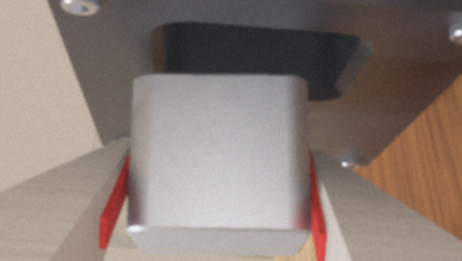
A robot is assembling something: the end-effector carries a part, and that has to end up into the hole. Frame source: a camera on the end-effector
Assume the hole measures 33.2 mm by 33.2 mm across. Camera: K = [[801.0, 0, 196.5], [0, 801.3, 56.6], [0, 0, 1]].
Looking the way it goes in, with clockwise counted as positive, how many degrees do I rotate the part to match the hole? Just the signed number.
+3.0

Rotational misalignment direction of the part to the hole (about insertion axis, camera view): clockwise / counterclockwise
counterclockwise

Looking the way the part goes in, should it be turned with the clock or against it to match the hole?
With it

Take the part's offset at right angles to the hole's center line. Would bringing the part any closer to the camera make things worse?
No

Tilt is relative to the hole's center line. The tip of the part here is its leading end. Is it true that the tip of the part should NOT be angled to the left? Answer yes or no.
yes

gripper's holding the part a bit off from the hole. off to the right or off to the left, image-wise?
to the left

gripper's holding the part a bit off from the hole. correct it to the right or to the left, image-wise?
to the right

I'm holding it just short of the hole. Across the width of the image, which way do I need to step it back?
To the right.
